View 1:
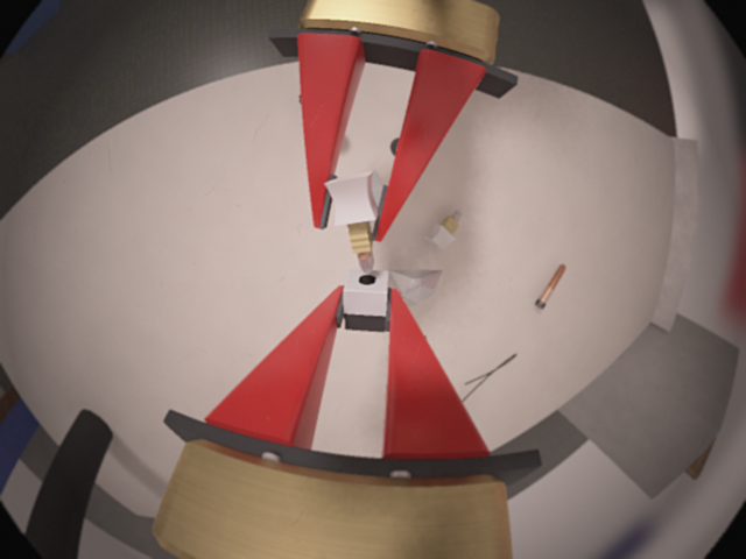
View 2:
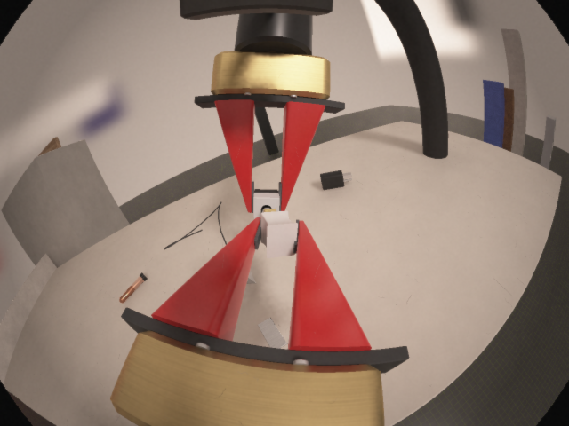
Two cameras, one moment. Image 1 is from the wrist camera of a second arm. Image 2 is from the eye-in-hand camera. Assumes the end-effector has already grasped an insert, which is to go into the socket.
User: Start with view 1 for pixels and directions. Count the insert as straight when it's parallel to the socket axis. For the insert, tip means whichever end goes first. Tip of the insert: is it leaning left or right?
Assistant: Right.
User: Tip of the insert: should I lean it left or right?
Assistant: Left.
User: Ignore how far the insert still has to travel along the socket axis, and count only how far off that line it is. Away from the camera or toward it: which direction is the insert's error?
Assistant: Toward the camera.
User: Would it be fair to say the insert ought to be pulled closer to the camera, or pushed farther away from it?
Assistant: pushed
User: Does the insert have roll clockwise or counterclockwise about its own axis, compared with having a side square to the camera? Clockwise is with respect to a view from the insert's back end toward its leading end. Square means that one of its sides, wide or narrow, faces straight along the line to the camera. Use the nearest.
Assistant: Clockwise
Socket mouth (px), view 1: (367, 279)
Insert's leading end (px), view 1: (368, 269)
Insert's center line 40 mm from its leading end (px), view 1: (351, 185)
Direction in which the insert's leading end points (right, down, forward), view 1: [0.17, 0.88, 0.44]
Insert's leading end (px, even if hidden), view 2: (265, 211)
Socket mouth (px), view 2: (266, 211)
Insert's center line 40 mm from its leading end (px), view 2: (280, 237)
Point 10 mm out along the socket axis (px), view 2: (266, 216)
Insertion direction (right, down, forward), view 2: [-0.10, -0.39, 0.91]
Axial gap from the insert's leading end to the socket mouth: 6.5 mm
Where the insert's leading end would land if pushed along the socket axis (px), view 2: (265, 208)
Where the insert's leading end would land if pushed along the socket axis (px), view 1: (368, 282)
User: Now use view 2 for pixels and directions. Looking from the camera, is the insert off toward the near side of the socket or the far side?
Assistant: Near side
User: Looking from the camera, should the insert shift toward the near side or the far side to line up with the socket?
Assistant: Far side
